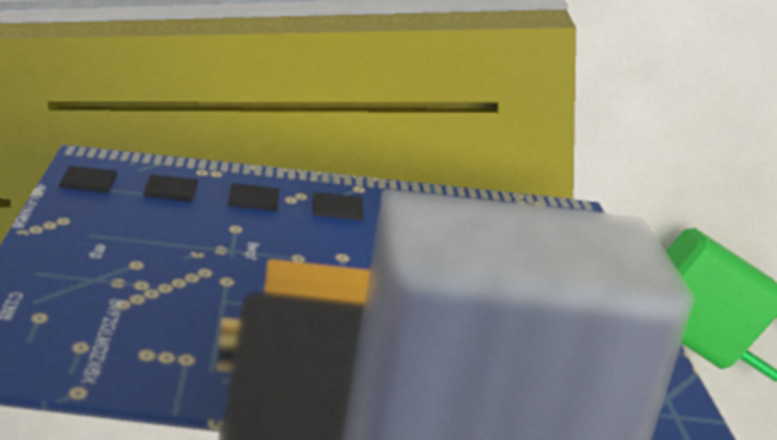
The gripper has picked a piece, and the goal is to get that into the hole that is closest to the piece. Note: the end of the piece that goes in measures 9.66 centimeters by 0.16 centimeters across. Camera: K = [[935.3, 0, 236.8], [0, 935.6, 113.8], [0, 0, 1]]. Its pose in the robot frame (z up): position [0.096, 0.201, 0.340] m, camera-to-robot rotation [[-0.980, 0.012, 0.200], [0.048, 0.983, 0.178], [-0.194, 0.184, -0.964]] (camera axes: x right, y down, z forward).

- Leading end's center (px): (326, 176)
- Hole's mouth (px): (256, 106)
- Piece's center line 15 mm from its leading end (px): (326, 216)
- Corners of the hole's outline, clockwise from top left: (55, 101), (487, 102), (487, 113), (56, 110)
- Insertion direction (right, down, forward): [0.29, -0.18, 0.94]
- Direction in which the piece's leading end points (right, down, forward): [0.08, -0.39, 0.92]
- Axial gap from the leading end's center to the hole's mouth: 23.9 mm
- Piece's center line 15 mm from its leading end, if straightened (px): (308, 198)
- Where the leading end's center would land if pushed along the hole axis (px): (349, 147)

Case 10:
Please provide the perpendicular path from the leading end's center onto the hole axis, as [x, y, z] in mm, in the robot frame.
[19.2, -8.3, -1.9]

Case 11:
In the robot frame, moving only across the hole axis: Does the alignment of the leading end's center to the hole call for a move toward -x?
No

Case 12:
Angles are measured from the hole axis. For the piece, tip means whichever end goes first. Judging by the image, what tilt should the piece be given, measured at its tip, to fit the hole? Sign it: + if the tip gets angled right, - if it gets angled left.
12°

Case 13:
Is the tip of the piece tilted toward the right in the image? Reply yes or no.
no

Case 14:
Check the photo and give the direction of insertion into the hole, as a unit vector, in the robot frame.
[-0.10, 0.00, -1.00]

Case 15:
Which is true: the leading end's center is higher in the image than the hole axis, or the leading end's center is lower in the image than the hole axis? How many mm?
7.3 mm lower

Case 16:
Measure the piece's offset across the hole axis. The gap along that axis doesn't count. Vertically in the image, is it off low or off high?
Low

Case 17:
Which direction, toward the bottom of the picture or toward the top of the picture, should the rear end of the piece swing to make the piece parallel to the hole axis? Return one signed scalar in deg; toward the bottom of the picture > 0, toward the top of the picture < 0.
-12

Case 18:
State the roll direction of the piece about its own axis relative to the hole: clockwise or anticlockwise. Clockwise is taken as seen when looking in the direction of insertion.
Clockwise

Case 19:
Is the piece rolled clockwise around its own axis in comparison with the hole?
Yes
